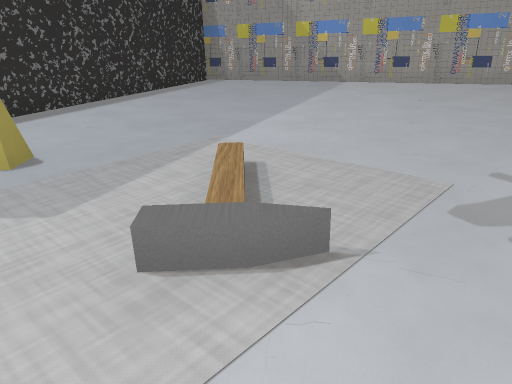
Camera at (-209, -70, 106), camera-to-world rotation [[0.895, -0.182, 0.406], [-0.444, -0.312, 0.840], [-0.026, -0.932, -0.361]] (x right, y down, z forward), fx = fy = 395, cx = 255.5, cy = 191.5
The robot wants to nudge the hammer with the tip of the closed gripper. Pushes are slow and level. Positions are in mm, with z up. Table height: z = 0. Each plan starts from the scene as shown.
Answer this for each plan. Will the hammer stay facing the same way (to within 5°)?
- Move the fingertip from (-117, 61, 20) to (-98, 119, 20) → No
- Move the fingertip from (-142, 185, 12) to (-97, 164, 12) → No
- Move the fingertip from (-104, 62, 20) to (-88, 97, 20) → No
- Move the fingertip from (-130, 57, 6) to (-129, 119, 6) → No
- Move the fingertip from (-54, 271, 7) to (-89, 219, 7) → Yes
